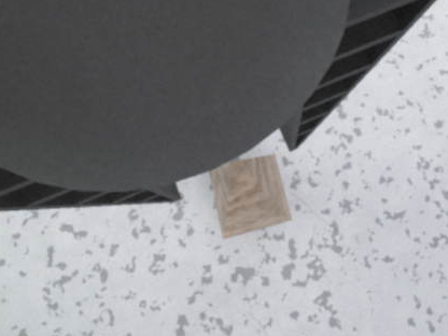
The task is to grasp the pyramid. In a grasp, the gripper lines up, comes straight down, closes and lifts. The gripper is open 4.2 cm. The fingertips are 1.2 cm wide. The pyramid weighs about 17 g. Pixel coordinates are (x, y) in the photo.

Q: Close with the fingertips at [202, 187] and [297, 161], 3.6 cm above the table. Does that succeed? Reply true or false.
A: true
